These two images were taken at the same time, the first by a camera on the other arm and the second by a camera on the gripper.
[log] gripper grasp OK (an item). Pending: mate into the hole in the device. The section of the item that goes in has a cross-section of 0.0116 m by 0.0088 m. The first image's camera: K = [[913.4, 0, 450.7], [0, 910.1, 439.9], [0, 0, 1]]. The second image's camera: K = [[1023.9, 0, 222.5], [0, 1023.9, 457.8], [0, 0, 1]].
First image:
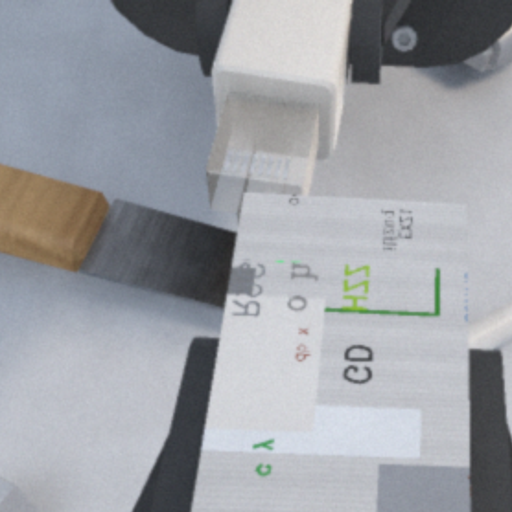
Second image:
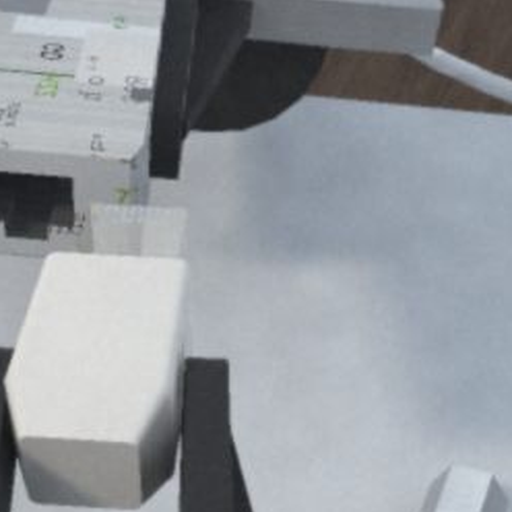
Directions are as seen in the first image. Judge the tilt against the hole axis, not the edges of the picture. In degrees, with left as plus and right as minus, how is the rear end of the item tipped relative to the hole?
-3°

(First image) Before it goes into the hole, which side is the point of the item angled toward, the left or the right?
It's angled toward the left.

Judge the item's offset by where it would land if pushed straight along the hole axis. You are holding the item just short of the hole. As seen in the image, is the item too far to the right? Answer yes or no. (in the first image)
No
